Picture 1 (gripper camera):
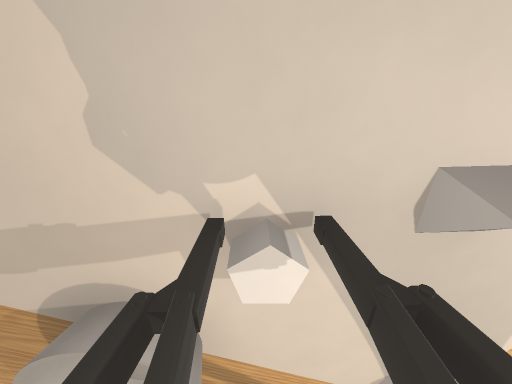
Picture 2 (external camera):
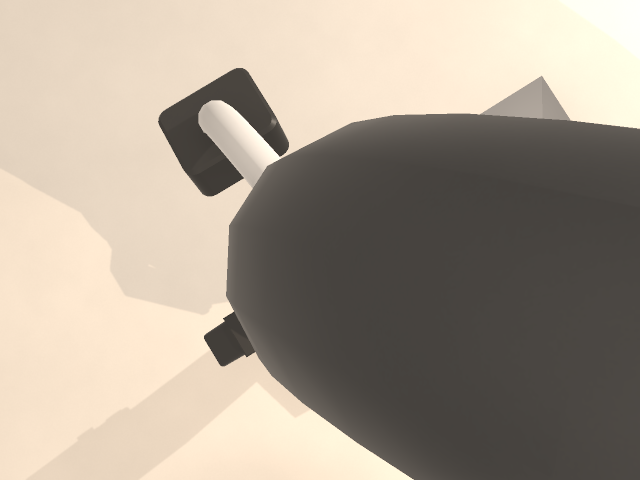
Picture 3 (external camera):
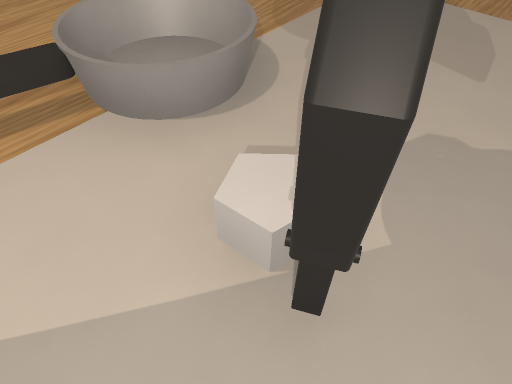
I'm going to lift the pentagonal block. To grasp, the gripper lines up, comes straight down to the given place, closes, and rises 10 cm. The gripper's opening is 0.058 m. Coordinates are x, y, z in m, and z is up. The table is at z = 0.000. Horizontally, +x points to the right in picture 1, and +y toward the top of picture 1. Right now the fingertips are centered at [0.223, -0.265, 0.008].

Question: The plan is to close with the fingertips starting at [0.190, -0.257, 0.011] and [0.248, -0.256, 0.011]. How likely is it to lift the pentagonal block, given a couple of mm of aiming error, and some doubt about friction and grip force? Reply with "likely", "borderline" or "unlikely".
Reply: unlikely
